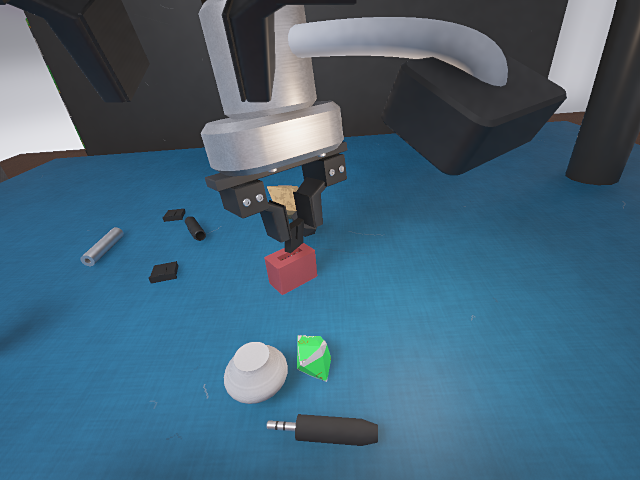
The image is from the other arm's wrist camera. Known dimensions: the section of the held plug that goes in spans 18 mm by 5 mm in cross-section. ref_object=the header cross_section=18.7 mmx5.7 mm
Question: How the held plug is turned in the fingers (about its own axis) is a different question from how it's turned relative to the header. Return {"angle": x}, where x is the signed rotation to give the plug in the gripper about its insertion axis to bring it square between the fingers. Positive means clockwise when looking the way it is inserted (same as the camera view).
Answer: {"angle": 27.3}
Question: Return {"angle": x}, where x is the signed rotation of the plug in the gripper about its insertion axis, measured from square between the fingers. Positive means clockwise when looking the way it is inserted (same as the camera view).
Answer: {"angle": -27.3}
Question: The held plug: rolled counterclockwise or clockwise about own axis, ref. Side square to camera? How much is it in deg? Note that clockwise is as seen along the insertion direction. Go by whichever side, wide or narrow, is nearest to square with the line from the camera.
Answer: 28.4 deg clockwise
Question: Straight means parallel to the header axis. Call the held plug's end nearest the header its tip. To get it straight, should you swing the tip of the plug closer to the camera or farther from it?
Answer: farther
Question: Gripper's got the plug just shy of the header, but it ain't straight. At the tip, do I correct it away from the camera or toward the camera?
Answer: Away
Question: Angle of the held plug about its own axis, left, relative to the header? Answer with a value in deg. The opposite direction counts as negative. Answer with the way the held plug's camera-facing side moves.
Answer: -27.3
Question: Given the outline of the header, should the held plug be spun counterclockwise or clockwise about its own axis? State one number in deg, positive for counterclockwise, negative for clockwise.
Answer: -27.3
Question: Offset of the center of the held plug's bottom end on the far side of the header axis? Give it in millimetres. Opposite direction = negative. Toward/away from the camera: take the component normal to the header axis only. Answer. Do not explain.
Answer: -5
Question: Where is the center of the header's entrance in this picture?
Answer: [289, 254]
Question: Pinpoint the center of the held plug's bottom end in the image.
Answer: [294, 247]
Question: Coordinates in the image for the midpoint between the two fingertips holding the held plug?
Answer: [295, 229]
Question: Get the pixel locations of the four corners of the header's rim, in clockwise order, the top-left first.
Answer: [276, 257], [298, 247], [302, 250], [280, 260]
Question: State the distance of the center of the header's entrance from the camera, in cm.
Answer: 23.4 cm
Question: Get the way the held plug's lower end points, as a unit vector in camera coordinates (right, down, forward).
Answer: [-0.05, 0.90, 0.44]
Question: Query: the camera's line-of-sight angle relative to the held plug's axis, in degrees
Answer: 62.4
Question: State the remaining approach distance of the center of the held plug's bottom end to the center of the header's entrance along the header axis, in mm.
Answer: 8 mm
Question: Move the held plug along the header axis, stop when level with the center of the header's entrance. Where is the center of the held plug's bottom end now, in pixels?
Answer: [295, 257]
